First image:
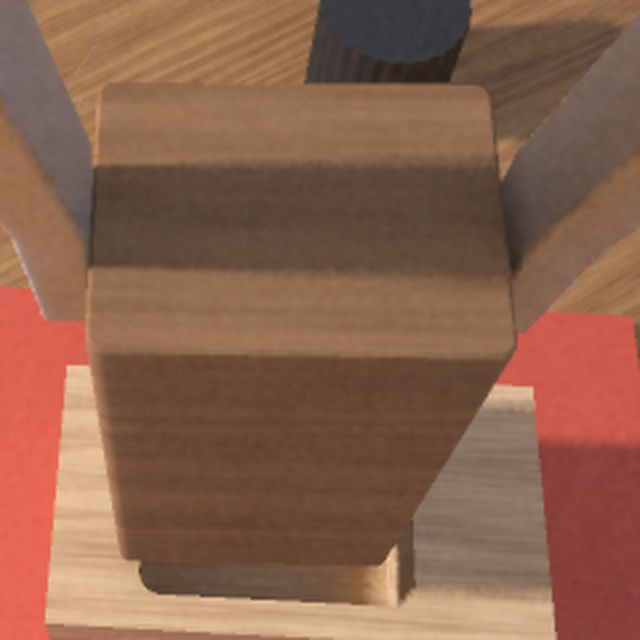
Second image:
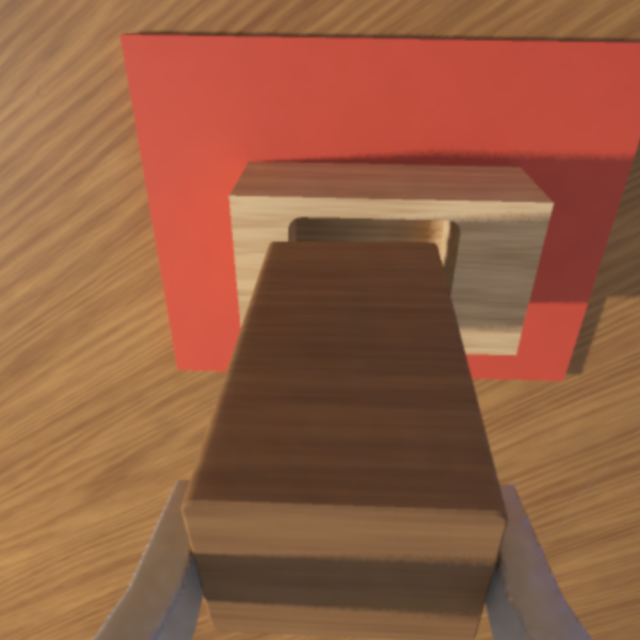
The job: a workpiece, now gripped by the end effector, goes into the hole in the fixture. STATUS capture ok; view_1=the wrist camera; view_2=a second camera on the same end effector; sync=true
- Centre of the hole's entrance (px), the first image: (277, 497)
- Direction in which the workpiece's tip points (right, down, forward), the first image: [0.03, 0.40, 0.91]
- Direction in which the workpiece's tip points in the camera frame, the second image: [0.06, -0.59, 0.81]
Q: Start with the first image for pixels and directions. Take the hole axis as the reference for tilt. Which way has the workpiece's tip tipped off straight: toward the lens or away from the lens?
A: Away from the lens, by 1.9°.
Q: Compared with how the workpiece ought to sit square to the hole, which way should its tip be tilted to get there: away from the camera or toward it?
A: Toward it
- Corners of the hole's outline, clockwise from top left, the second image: (287, 216), (462, 220), (444, 336), (290, 332)
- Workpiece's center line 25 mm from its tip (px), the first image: (261, 412)
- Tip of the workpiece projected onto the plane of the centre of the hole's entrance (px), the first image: (245, 492)
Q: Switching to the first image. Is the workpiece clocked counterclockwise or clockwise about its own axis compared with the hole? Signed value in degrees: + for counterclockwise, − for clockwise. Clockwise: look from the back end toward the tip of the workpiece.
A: 1.4
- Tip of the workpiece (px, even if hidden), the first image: (251, 468)
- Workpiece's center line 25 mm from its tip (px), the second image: (349, 352)
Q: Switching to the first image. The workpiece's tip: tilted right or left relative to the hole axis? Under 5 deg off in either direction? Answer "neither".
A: neither
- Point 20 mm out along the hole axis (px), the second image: (373, 315)
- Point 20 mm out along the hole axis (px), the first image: (289, 456)
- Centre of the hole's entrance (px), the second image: (370, 280)
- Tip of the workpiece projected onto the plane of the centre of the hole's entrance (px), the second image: (351, 277)
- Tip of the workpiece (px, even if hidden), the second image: (351, 298)
